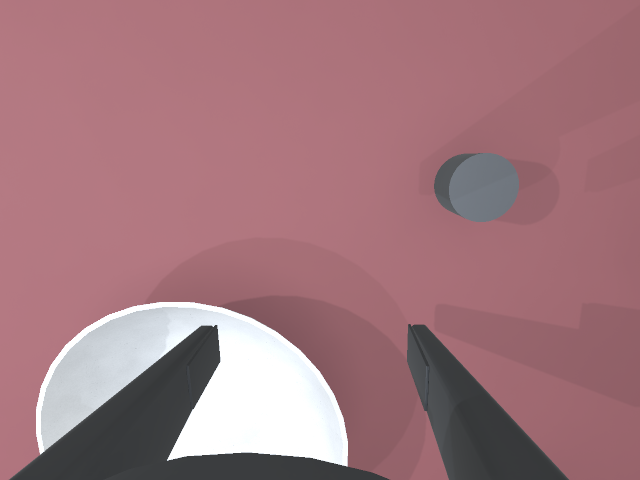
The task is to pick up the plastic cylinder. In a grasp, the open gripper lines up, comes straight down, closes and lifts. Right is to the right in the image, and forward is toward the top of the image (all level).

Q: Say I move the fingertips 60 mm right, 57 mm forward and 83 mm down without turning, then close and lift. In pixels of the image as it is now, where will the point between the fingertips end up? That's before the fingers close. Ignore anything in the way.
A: (425, 182)

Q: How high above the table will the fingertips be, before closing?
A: 17 mm

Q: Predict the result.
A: A finger hits the plastic cylinder on the way in.
